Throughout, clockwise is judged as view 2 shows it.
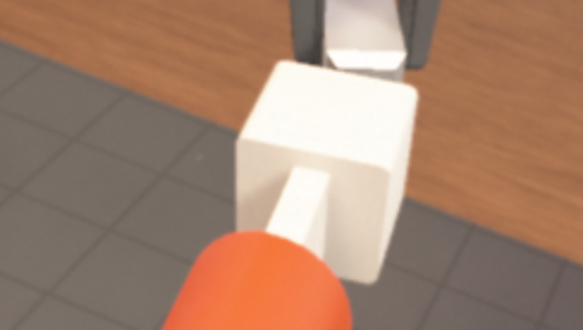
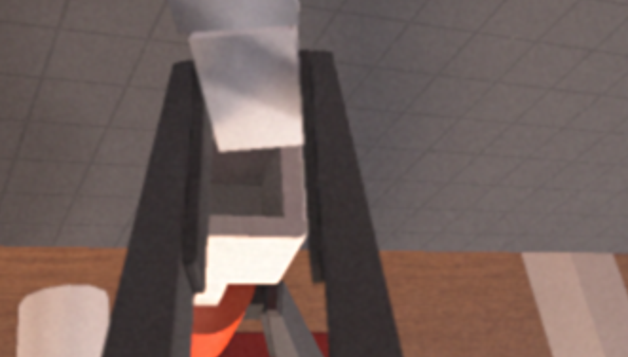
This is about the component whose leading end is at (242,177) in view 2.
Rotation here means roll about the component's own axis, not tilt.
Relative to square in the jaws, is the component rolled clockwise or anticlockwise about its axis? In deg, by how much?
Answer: 6° anticlockwise

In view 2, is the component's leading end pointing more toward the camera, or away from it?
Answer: toward

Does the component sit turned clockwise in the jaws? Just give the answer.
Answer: no
